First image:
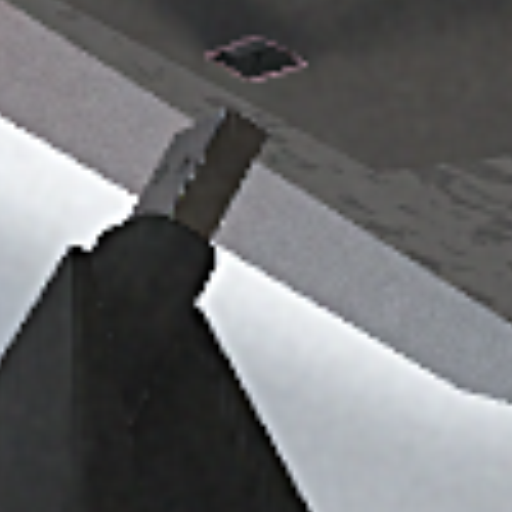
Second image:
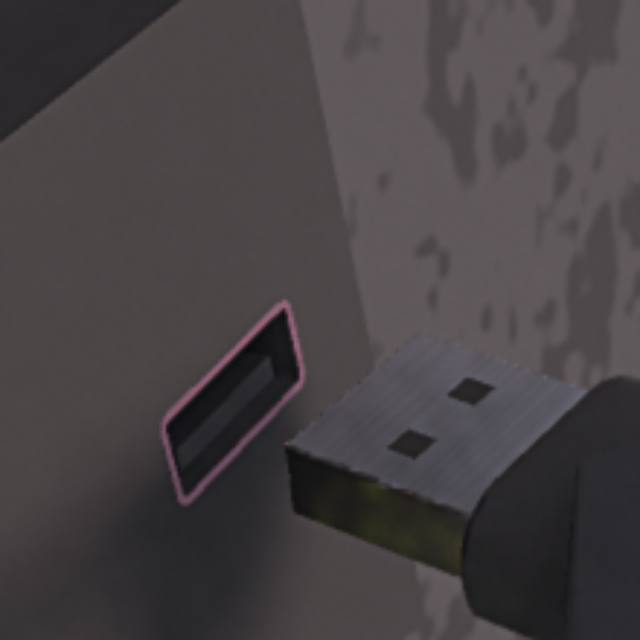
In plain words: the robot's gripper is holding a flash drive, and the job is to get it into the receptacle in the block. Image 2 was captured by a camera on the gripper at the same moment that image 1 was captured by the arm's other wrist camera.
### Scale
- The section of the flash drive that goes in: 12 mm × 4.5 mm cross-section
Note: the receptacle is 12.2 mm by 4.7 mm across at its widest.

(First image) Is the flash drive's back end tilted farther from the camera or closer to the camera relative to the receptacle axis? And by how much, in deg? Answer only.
8.5° closer

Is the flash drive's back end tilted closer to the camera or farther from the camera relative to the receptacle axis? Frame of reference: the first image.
Closer

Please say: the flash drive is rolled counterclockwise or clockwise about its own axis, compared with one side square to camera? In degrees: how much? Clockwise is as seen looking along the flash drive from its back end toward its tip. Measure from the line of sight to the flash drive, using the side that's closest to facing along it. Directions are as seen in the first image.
15.9° clockwise
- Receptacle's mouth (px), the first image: [254, 59]
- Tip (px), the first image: [221, 132]
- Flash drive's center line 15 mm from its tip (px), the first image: [144, 270]
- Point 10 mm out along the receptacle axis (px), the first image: [210, 156]
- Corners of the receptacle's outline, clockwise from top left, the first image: [208, 56], [259, 37], [304, 62], [250, 79]
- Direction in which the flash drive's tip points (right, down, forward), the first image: [0.50, -0.82, 0.27]
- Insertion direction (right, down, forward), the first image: [0.43, -0.89, 0.14]
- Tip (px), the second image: [355, 419]
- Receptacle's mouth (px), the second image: [235, 400]
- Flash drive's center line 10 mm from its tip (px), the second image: [513, 478]
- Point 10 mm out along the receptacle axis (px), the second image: [395, 427]
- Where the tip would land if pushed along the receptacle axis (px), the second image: [234, 399]
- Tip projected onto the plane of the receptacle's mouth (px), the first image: [255, 59]

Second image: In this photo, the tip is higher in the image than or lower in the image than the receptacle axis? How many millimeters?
0.0 mm

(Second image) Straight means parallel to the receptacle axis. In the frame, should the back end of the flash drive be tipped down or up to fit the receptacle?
up

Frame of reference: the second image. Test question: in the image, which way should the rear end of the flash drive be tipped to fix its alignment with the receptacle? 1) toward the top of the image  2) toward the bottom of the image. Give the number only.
1
